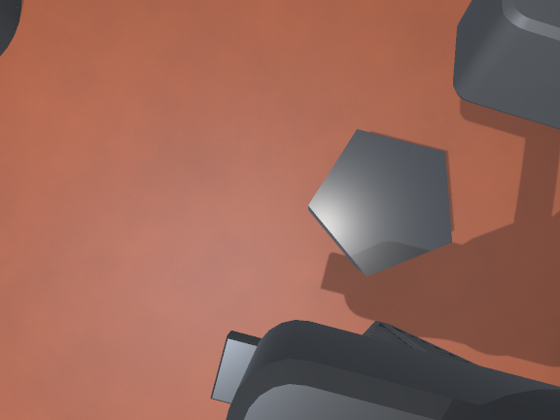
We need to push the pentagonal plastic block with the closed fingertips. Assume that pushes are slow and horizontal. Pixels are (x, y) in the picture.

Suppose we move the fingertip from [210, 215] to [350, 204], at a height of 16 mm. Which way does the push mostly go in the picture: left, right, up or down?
right

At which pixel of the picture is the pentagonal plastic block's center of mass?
[378, 203]

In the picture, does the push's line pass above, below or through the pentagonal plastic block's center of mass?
Through it

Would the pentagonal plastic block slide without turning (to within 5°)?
Yes
